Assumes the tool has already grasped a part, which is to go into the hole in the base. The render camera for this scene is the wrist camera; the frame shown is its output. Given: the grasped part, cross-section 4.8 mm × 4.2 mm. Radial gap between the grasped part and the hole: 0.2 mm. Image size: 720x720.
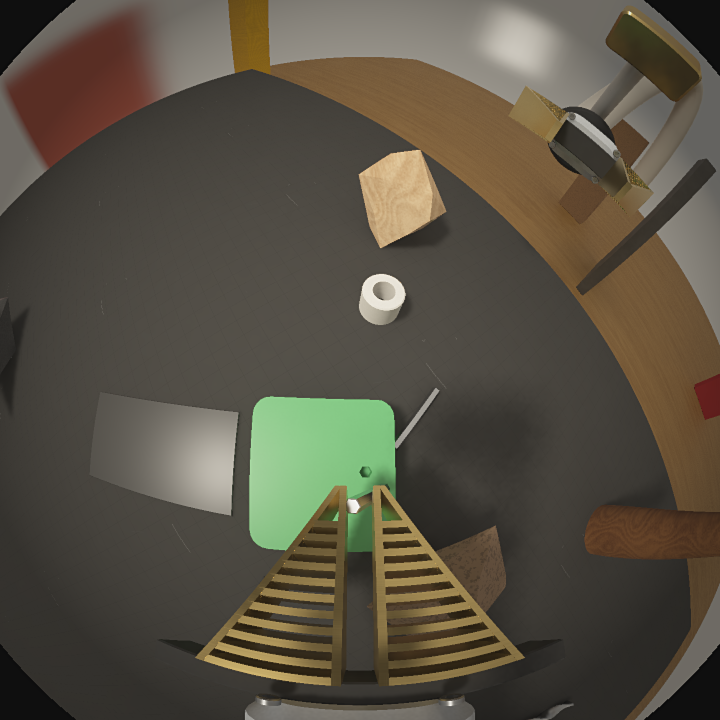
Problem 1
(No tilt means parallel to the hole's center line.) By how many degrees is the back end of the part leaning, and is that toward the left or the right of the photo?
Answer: 24°, toward the left.
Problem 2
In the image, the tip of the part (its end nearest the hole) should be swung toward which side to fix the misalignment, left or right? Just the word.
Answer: left
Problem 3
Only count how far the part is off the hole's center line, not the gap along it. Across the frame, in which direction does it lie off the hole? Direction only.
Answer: right
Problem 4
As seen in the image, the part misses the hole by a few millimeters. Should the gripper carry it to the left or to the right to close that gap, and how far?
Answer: To the left, 7 mm
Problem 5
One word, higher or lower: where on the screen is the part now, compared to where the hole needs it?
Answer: lower
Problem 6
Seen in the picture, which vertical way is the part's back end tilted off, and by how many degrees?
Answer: Down, 2°
